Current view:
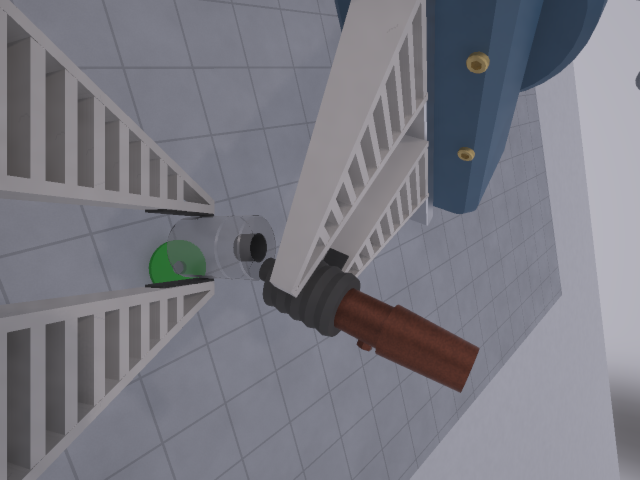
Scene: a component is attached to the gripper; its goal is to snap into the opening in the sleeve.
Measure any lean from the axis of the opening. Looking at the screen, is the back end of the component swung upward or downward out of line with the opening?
downward

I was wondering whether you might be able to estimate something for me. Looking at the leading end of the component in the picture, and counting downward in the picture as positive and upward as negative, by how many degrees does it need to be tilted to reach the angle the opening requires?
+21°

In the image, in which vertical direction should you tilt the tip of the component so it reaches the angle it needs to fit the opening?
Down

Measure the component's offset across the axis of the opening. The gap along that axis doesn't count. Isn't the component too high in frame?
No

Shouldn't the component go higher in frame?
Yes

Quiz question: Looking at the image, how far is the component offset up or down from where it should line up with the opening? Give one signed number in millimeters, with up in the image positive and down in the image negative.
-5.3 mm

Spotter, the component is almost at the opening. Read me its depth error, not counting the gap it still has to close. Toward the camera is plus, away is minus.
-0.9 mm

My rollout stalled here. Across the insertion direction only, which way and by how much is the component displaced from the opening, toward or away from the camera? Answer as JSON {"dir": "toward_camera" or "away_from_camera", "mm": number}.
{"dir": "away_from_camera", "mm": 0.9}

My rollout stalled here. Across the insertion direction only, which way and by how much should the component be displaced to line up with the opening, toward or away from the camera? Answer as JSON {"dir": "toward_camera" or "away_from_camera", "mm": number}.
{"dir": "toward_camera", "mm": 0.9}
